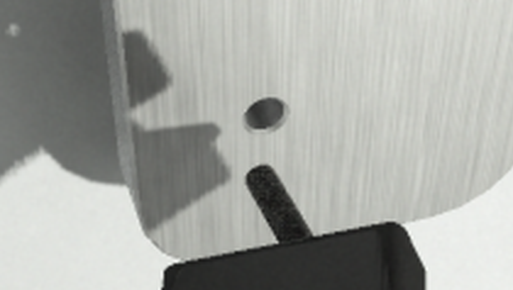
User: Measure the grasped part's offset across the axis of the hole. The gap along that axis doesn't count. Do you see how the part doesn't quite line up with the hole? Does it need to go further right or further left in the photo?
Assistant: It needs to go further right.
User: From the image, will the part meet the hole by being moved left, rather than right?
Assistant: No
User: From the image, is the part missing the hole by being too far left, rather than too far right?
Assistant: Yes
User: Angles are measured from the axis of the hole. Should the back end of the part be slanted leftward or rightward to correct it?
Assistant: It should be slanted leftward.
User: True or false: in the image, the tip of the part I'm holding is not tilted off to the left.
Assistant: False
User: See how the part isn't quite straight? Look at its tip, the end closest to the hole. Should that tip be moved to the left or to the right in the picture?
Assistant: Right
